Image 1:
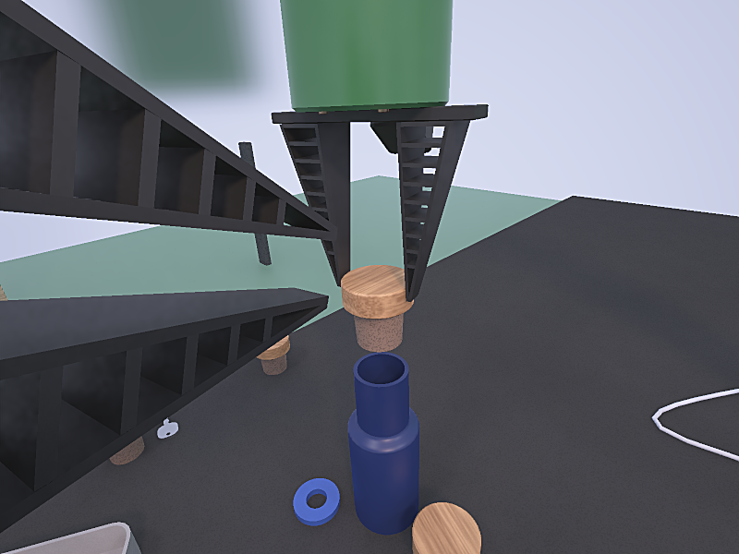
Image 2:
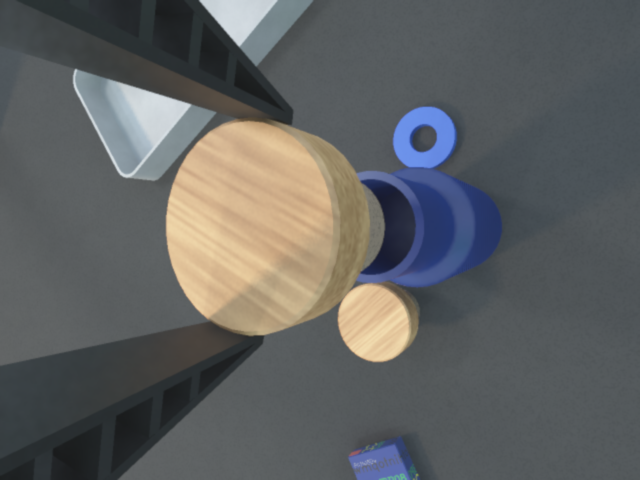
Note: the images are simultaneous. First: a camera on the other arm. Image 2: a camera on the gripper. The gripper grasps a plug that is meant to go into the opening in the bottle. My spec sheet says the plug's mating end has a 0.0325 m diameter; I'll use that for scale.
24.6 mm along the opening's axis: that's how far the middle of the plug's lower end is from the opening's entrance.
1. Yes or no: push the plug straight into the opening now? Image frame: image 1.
Yes. It's lined up and straight, so push it straight in.
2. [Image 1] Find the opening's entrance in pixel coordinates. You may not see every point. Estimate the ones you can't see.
(380, 368)
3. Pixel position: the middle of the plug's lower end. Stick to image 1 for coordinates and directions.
(379, 338)
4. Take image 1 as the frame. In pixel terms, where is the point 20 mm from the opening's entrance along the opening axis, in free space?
(379, 344)
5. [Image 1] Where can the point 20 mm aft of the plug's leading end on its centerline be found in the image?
(378, 312)
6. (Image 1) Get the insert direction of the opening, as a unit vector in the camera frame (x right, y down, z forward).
[0.05, 0.91, 0.42]
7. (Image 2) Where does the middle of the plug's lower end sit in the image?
(336, 227)
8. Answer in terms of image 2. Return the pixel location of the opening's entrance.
(368, 227)
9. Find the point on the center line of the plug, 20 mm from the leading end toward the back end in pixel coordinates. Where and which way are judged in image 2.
(301, 227)
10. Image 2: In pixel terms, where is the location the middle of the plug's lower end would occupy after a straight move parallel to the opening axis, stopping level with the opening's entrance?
(368, 227)
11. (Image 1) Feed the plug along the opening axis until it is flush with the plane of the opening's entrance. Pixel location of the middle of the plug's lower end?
(380, 368)
